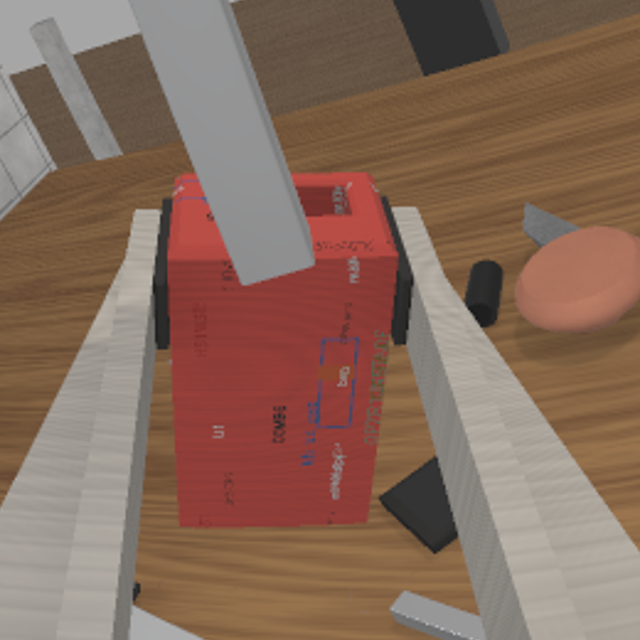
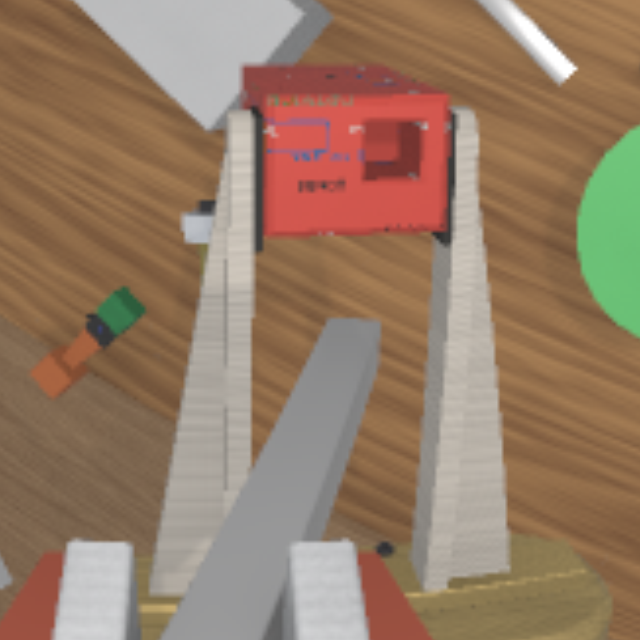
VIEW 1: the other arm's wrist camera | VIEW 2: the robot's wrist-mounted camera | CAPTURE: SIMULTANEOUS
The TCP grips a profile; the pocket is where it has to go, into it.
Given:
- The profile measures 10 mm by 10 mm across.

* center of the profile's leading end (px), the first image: (276, 255)
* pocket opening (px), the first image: (316, 197)
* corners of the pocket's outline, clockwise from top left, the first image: (281, 182), (345, 181), (353, 212), (285, 214)
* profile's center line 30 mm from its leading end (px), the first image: (201, 56)
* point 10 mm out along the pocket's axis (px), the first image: (318, 145)
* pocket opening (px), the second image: (394, 151)
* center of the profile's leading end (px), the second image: (353, 343)
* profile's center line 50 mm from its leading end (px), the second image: (300, 472)
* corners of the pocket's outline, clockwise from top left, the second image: (366, 122), (423, 121), (421, 179), (364, 180)
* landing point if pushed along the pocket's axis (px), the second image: (343, 323)
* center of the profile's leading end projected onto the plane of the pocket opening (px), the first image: (274, 318)
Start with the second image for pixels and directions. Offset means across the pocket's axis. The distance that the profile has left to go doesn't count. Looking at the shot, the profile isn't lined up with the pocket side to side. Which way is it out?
Left
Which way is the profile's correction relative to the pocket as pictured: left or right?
Right
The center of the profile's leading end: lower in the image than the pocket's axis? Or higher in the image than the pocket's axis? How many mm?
lower, 34.8 mm
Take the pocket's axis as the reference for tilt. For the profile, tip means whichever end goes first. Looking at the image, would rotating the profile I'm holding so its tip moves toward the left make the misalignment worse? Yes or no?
No
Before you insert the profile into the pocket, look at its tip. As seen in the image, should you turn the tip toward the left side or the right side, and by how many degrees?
The left side, 19 degrees
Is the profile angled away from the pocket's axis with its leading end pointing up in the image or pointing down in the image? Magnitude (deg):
up, 1 degree
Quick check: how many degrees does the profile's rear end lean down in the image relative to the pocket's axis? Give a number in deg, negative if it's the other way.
1
